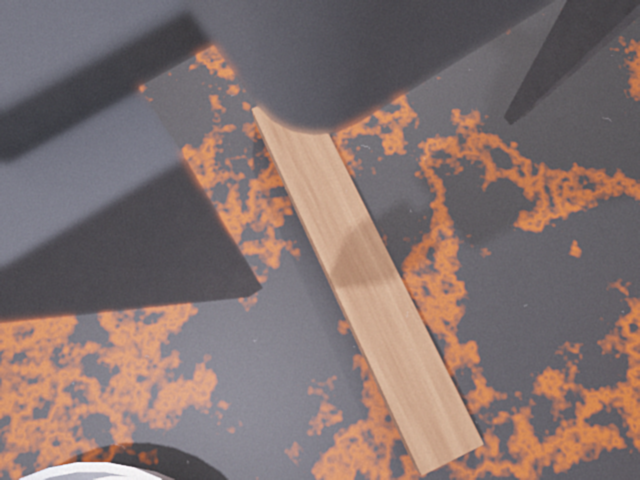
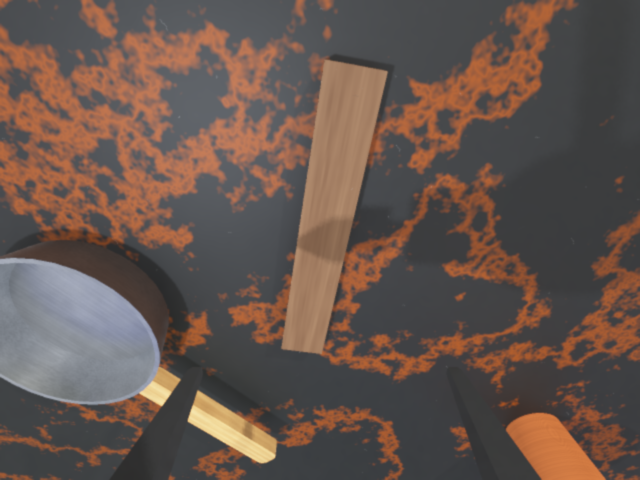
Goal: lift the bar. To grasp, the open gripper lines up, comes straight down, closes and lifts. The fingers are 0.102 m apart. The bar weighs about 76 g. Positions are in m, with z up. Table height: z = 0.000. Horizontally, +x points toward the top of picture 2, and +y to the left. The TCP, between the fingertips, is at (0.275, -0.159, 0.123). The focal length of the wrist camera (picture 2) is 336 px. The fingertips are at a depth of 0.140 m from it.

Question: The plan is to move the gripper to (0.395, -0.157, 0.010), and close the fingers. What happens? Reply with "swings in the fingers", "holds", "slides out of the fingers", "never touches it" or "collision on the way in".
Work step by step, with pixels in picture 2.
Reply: Open fingertips: (226, 44) and (416, 42)
Their height above the table: 0.010 m
Way in: clear.
Between the pads: nothing. They close 0.005 m to the side of it.
Answer: never touches it

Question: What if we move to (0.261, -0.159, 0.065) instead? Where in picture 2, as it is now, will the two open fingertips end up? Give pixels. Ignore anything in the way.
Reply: (237, 305) and (410, 304)

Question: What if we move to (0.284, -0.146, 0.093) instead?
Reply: (193, 304) and (404, 304)

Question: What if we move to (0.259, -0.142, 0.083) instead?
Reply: (200, 329) and (386, 329)

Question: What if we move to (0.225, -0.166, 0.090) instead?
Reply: (246, 382) and (423, 383)

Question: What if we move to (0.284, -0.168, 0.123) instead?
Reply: (220, 355) and (472, 354)

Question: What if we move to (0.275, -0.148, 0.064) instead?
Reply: (216, 284) and (394, 284)

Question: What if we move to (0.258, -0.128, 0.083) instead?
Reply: (174, 330) and (360, 330)

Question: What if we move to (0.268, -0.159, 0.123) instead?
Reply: (205, 381) and (443, 381)
